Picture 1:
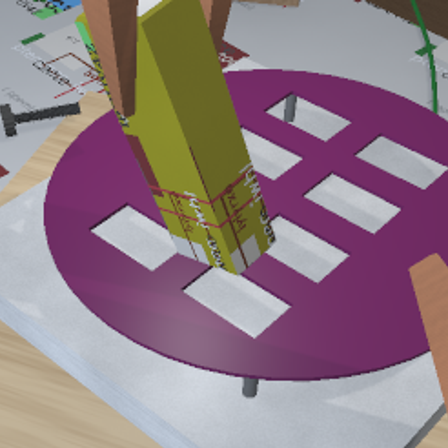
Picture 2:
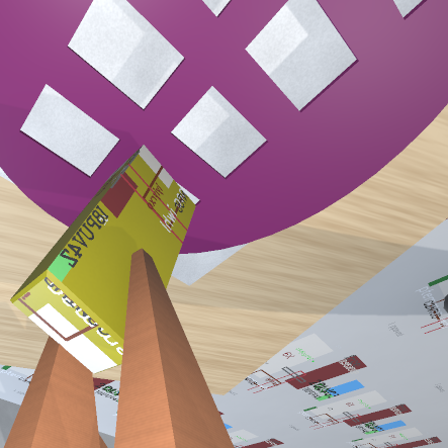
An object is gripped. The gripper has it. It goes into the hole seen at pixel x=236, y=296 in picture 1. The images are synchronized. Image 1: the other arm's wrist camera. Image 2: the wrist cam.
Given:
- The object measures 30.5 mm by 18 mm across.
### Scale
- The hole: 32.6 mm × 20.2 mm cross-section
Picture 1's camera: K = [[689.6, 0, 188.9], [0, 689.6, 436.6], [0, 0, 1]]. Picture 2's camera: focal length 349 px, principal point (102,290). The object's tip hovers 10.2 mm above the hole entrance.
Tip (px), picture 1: (226,249)
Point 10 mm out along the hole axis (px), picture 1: (237,274)
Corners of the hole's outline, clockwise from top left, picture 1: (180,289), (219,258), (293,304), (254,338)
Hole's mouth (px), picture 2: (158,198)
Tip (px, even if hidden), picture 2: (153,188)
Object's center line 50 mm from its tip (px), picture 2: (111,262)
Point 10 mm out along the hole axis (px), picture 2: (161,211)
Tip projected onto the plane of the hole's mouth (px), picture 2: (151,175)
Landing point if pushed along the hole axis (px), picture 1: (225,272)
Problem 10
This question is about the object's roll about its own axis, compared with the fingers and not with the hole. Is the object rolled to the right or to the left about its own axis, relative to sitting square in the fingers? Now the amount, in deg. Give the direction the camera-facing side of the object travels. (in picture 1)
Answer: Right, 6.4 degrees
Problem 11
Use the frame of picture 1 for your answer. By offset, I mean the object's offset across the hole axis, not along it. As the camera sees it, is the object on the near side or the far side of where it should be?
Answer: the far side
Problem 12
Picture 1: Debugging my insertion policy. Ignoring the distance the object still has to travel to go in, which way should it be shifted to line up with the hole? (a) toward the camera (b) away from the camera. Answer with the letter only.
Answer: a
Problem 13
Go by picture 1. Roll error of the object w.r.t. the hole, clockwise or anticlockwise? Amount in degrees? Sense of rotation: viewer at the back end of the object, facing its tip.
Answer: Clockwise, 4.3 degrees
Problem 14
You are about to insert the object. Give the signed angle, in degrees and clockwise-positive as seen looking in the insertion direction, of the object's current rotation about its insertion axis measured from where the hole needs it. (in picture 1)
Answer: +4.3°
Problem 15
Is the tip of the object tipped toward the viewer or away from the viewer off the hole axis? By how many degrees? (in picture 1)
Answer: Toward, 6.1 degrees
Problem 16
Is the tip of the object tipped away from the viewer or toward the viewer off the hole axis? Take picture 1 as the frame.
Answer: Toward
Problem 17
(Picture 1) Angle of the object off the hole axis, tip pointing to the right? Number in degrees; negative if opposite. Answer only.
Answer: 20.5
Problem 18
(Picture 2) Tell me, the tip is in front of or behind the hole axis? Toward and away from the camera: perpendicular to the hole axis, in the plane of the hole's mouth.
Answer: In front
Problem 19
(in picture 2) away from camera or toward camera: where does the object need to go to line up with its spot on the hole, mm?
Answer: away from camera, 11.8 mm
